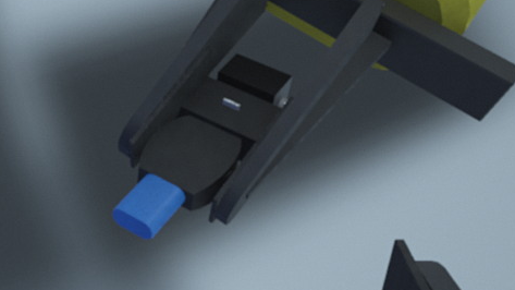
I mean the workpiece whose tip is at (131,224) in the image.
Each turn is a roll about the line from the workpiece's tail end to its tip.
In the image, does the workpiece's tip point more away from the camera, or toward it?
Toward
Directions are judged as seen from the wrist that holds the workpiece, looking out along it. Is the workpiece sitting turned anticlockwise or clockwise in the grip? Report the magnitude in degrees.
10° clockwise
